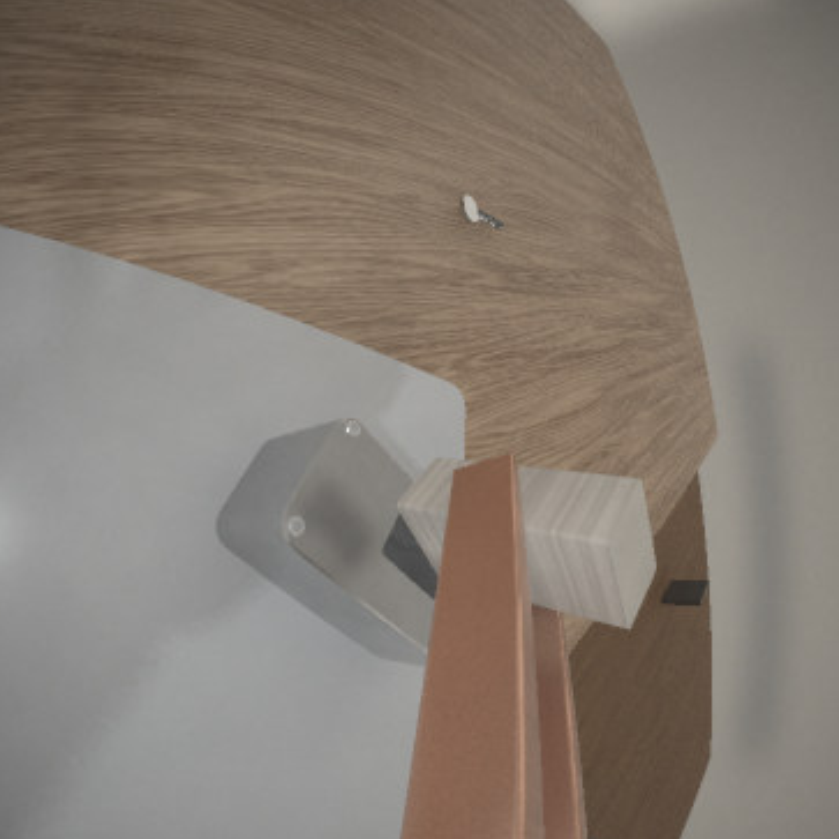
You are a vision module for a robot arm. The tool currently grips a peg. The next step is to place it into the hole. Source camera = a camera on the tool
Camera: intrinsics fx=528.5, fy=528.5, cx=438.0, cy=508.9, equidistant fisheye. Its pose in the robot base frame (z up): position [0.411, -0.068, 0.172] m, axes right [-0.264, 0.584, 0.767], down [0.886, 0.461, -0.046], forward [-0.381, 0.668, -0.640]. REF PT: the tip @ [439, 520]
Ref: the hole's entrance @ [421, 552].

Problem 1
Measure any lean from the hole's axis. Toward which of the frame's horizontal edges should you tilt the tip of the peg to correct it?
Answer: Toward the bottom edge
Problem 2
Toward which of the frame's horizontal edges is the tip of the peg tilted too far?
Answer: Toward the top edge
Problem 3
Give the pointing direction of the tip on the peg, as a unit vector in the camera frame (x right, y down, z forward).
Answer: [-0.75, -0.13, 0.65]
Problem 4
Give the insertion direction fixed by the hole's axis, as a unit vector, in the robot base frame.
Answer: [0.00, 0.00, -1.00]
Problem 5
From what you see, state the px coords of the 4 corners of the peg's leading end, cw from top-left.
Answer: [437, 455], [475, 532], [441, 580], [395, 504]
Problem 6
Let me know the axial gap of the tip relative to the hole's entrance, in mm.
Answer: 23.8 mm
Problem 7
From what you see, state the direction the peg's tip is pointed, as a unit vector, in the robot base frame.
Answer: [-0.17, -0.06, -0.98]
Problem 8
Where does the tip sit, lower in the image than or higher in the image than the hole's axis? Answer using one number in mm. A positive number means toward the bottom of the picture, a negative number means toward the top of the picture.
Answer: -10.7
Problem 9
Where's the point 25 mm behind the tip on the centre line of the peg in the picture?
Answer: [506, 533]
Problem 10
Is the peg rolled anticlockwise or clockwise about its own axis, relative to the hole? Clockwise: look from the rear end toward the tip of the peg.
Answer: Clockwise
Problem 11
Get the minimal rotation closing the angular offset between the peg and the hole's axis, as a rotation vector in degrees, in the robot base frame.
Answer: [4, -10, 0]
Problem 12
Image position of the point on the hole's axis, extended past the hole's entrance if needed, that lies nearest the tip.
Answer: [474, 552]
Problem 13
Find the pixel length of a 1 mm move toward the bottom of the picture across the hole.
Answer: 2.7
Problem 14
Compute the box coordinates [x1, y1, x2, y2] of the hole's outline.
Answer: [380, 498, 456, 602]
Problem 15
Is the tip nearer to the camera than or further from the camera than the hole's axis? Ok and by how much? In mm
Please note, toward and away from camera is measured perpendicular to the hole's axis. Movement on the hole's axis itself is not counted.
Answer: Nearer, 18.4 mm
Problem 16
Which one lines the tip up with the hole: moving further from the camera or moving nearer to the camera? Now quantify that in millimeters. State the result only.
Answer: Further, 18.4 mm
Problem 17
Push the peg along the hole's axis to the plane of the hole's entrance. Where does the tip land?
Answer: [385, 522]
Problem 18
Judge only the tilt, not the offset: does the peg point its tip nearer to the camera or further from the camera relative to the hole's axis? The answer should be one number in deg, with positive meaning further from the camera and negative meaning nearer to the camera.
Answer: 1.0
